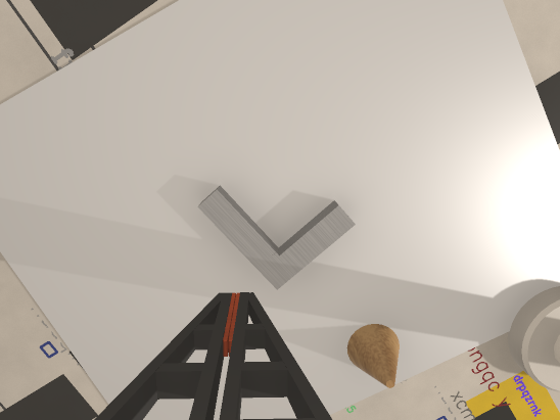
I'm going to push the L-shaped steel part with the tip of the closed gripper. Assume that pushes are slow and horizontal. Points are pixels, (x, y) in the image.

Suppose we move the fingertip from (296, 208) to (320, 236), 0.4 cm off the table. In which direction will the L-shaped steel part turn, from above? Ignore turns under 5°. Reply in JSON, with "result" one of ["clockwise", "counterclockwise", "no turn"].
{"result": "clockwise"}
